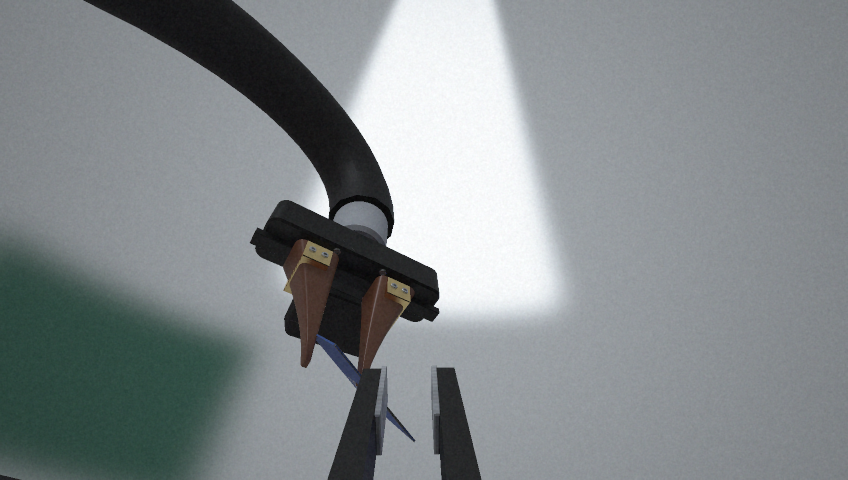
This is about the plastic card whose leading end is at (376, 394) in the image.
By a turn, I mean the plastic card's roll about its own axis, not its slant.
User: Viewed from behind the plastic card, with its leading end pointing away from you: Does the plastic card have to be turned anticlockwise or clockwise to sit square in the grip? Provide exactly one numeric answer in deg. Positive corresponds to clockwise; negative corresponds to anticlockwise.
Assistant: 27.6
